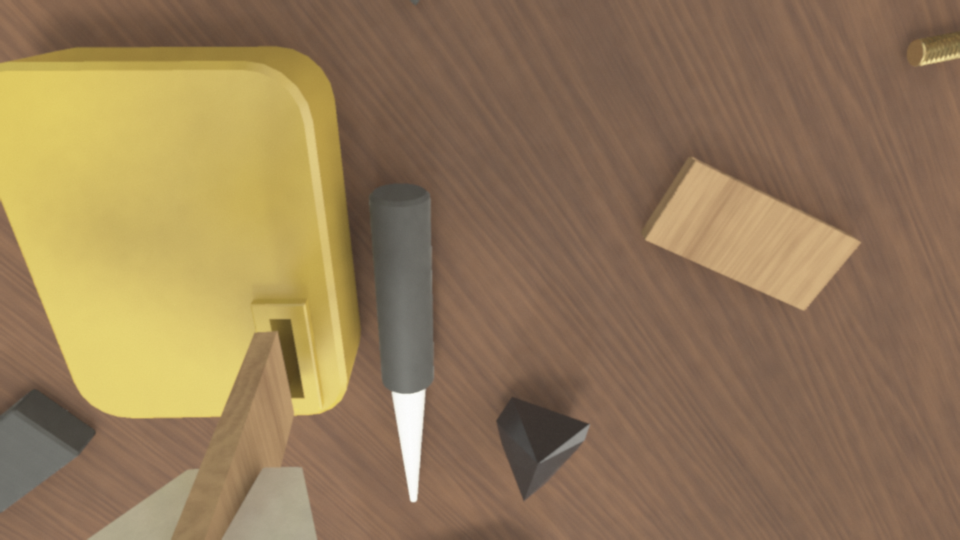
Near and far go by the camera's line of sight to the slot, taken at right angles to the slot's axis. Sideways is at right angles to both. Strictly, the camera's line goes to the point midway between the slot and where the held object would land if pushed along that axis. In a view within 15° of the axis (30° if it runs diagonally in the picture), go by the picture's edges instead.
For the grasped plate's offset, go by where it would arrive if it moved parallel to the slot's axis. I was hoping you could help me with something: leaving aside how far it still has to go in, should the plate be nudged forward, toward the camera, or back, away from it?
back
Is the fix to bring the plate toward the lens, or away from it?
Away from the lens, 4.2 mm.
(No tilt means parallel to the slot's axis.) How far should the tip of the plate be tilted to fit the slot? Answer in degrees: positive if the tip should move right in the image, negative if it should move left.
+5°
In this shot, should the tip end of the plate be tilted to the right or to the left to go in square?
It should be tilted to the right.
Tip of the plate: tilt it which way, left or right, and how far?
5° to the right
